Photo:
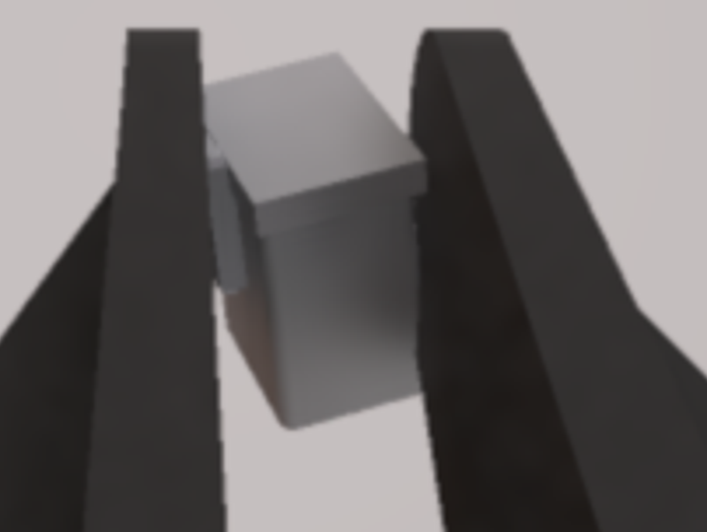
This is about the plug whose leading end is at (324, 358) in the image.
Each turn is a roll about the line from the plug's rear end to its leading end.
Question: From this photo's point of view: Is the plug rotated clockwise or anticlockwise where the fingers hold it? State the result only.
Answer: anticlockwise
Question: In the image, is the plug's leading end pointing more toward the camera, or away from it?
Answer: away
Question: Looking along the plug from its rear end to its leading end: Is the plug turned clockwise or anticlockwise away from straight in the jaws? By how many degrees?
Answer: anticlockwise, 16°
